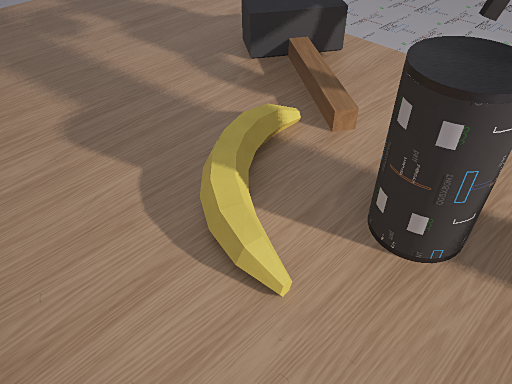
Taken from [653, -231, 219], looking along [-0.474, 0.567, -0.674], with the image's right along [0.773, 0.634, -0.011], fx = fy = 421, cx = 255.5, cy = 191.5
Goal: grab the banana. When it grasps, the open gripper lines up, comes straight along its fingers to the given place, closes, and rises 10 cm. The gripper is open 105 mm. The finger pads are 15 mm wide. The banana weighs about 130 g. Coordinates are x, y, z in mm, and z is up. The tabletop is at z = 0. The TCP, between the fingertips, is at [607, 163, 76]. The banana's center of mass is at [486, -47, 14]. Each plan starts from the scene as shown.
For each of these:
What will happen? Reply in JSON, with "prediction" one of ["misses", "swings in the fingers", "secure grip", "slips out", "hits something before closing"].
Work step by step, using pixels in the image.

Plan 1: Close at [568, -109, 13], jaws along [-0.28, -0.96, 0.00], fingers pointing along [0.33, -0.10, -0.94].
Open fingertips: [200, 327] and [345, 242]
Their height above the table: 13 mm
Way in: clear.
The fingers overlap it by 7 mm from their tips.
They meet a corner or a slope.
That's too steep for friction to hold.
Answer: {"prediction": "slips out"}

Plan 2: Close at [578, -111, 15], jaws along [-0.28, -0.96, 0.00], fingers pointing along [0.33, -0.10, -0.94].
Open fingertips: [210, 337] and [357, 248]
Their height above the table: 15 mm
Way in: clear.
Between the pads: nothing. They close 2 mm to the side of it.
Answer: {"prediction": "misses"}

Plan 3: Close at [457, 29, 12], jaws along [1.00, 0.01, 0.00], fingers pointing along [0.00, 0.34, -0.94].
Open fingertips: [229, 99] and [323, 138]
Their height above the table: 12 mm
Way in: clear.
The fingers overlap it by 18 mm from their tips.
Width at the pads: 28 mm
Once gripped, the pads press on it about 5° from head-on.
Weight: about 130 g
Center of mass: [242, 170]
The pads can hold that.
Answer: {"prediction": "secure grip"}

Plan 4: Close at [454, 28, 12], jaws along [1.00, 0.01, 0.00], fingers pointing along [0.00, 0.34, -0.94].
Open fingertips: [226, 99] and [318, 138]
Their height above the table: 12 mm
Way in: clear.
The fingers overlap it by 19 mm from their tips.
Width at the pads: 28 mm
Once gripped, the pads press on it about 5° from head-on.
Weight: about 130 g
Center of mass: [242, 170]
The pads can hold that.
Answer: {"prediction": "secure grip"}

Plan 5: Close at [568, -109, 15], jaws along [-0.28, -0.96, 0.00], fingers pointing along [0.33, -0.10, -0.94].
Open fingertips: [199, 324] and [345, 239]
Their height above the table: 15 mm
Way in: clear.
The fingers overlap it by 4 mm from their tips.
They meet a corner or a slope.
That's too steep for friction to hold.
Answer: {"prediction": "slips out"}

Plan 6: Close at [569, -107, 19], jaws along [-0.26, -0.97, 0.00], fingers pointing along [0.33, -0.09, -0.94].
Open fingertips: [205, 321] and [348, 232]
Their height above the table: 19 mm
Way in: clear.
Between the pads: nothing. They close 1 mm to the side of it.
Answer: {"prediction": "misses"}
